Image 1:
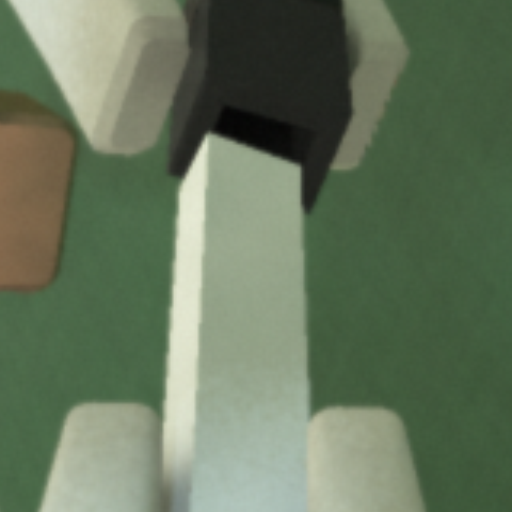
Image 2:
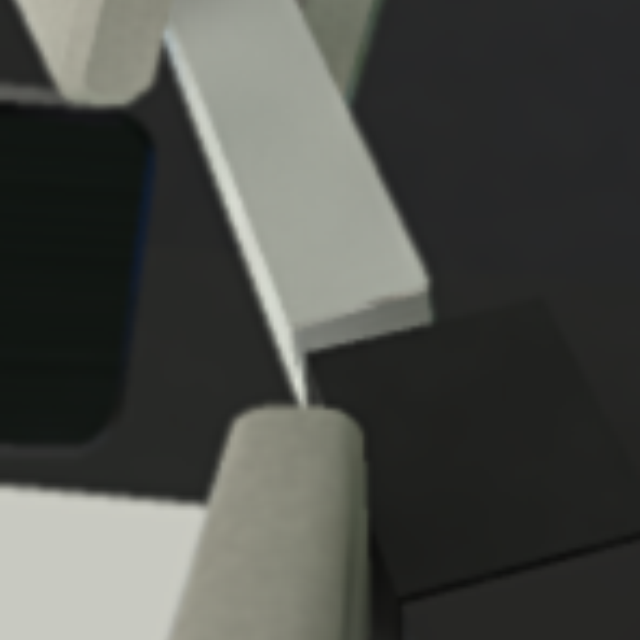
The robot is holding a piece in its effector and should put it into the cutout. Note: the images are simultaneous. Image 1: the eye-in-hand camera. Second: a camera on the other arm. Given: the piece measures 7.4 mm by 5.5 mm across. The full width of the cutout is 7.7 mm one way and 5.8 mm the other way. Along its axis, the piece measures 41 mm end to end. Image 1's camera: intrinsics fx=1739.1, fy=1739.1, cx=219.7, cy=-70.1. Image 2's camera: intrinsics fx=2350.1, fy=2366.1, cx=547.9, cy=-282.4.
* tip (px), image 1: (239, 175)
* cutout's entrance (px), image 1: (258, 147)
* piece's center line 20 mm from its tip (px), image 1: (236, 352)
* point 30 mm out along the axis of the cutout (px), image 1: (258, 416)
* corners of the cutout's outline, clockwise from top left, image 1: (223, 104), (318, 131), (293, 189), (200, 163)
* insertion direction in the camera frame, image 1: [0.02, -0.45, 0.89]
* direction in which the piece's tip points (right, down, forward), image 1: [0.02, -0.45, 0.89]
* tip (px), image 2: (366, 348)
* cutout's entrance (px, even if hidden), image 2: (425, 400)
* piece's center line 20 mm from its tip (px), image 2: (274, 130)
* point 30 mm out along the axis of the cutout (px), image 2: (281, 74)
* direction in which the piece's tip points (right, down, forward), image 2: [0.33, 0.41, -0.85]
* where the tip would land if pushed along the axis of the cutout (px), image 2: (394, 412)
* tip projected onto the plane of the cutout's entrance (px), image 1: (240, 138)
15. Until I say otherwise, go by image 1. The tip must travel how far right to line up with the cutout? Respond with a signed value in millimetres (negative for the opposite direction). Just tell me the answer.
+1.4
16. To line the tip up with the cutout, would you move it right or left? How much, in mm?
1.4 mm right
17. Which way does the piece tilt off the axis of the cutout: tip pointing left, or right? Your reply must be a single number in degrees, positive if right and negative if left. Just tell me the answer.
0
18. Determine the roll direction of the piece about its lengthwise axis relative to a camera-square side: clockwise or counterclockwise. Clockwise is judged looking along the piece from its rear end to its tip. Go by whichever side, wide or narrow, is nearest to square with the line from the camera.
clockwise
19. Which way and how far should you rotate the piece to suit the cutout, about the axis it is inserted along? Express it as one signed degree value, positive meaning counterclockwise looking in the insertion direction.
+5°
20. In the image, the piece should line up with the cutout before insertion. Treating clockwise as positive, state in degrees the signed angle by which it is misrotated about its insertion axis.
+5°
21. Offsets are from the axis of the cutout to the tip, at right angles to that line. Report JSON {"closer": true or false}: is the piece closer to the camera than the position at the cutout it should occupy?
{"closer": true}
